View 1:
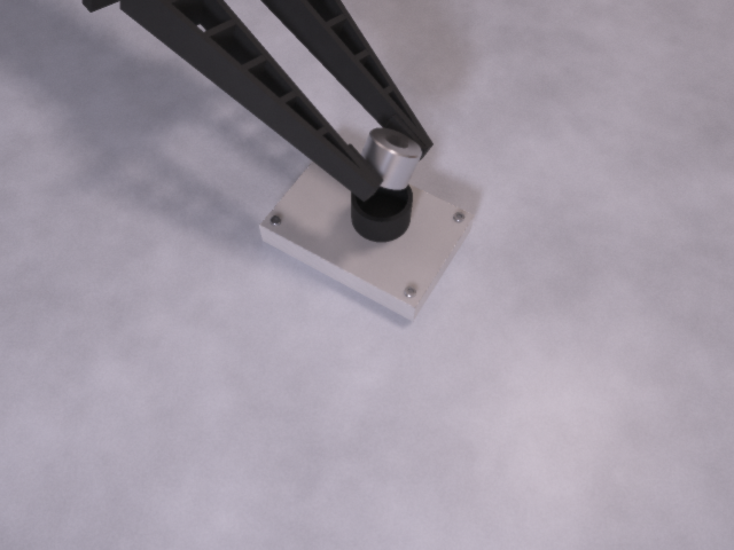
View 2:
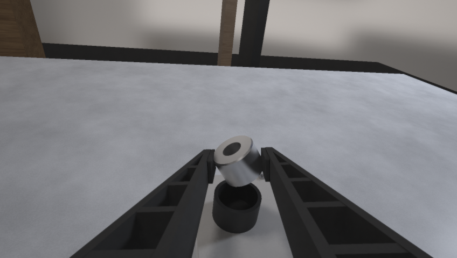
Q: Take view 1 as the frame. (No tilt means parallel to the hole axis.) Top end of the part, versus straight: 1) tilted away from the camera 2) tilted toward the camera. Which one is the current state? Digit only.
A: 1

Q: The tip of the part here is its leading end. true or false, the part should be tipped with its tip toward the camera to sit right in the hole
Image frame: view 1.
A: false

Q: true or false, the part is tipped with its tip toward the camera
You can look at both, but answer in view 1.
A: true

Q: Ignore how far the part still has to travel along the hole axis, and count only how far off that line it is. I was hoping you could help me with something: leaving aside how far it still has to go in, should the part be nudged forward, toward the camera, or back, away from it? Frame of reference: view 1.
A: back

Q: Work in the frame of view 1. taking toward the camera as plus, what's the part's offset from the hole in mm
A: +1.5 mm

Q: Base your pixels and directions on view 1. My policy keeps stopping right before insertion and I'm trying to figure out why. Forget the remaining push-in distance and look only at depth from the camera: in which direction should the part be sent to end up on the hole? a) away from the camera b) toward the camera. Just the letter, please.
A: a

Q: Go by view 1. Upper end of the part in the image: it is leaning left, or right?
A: right
